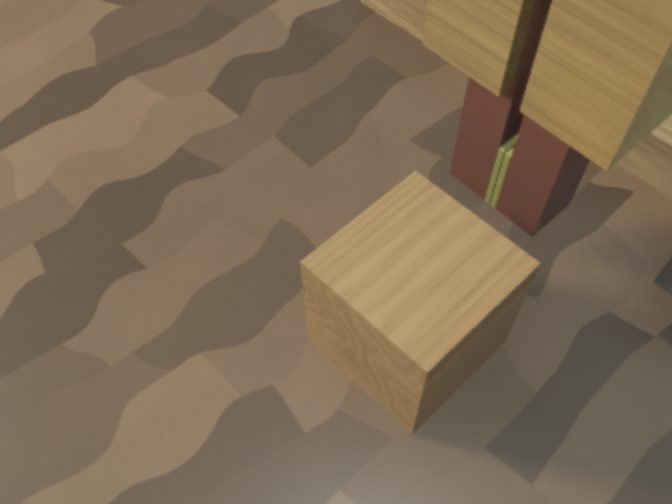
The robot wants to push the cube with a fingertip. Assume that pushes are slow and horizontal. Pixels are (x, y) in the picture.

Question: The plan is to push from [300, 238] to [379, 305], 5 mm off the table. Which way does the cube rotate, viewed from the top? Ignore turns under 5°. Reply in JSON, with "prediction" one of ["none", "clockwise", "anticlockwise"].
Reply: {"prediction": "none"}
